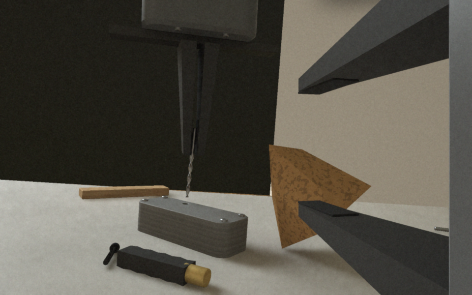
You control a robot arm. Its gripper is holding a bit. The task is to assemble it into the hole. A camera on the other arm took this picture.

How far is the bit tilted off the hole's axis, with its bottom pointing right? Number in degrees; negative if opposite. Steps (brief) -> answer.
Bottom at [187, 197]
50 mm back along its center line: [194, 133]
If it were straight, that would be at [191, 132]
The difference has a component of 3.0 px right
At about 1.3 px/mm, that's 3.0 / 1.3 = 2.3 mm
Its top leans asin(2.3 / 50) = 3° that way, so its bottom points left
So: -3

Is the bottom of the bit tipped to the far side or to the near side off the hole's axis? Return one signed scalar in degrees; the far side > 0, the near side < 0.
-3

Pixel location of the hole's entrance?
[185, 203]

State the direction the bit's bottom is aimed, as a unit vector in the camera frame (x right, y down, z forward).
[-0.11, 0.99, -0.02]

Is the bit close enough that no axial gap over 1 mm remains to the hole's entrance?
no

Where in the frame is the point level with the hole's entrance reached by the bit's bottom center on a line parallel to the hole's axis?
[186, 202]
